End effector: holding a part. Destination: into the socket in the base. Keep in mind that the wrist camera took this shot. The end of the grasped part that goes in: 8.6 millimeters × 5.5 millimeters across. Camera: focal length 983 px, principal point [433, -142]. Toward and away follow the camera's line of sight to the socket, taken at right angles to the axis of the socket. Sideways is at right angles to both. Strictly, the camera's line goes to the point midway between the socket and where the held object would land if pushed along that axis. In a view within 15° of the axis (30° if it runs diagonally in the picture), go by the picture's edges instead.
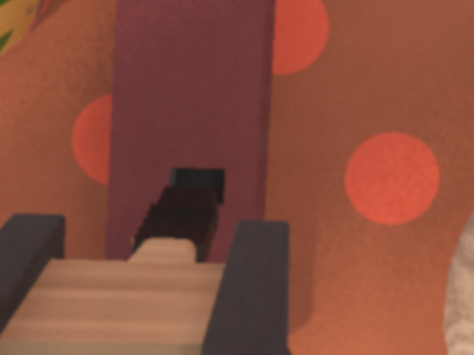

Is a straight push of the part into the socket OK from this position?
Yes. It's lined up and straight, so slide it straight in.
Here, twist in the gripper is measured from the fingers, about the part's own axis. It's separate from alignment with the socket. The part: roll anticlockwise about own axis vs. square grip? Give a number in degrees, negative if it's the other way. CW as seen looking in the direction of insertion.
0.0
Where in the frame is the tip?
[190, 201]
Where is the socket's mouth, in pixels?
[197, 186]
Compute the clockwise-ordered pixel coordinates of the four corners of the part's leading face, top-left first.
[166, 185], [215, 187], [214, 217], [165, 216]
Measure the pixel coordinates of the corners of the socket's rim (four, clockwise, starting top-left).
[170, 167], [225, 168], [223, 204], [168, 203]
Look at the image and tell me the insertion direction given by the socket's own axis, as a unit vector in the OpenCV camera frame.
[-0.07, -0.07, 1.00]
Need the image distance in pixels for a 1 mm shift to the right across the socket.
5.7
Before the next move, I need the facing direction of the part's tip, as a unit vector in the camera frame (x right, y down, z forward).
[-0.07, -0.07, 1.00]
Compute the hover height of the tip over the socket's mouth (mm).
6.7
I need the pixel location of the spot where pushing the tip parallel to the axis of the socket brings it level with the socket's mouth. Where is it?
[197, 186]
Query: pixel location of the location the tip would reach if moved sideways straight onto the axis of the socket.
[190, 201]
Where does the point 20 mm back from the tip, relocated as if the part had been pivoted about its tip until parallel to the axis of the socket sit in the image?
[166, 257]
